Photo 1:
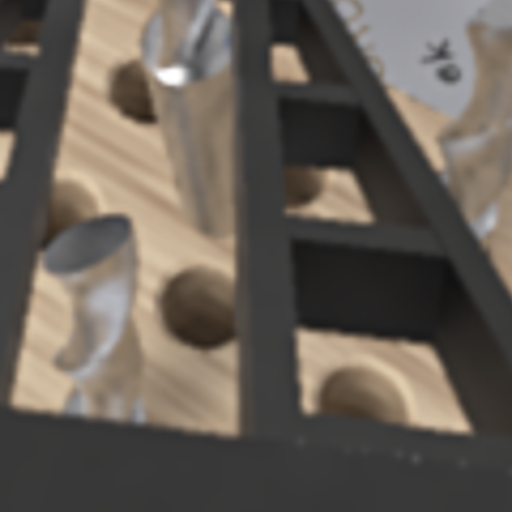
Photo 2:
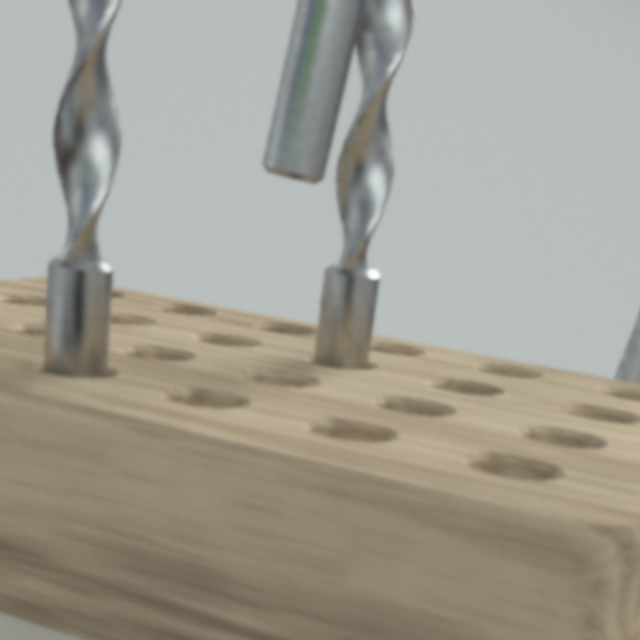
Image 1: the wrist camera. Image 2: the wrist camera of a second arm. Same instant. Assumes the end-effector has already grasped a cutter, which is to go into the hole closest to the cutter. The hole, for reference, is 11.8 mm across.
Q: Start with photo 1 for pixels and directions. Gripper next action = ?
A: Swing the cutter's top 7° right, pivoting on its bottom. Move the cutter 1.6 mm left. Then slide it straight in.
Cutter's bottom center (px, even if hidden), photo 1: (221, 202)
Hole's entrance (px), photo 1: (203, 304)
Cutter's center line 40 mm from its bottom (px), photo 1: (183, 23)
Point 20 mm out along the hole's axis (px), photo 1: (206, 240)
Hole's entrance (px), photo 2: (280, 378)
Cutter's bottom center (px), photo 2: (291, 178)
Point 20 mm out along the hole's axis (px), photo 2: (293, 254)
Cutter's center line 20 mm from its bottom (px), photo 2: (321, 43)
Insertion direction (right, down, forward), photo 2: [-0.10, 0.93, 0.36]
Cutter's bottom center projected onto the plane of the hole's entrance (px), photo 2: (270, 376)
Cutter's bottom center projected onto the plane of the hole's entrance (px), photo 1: (215, 308)
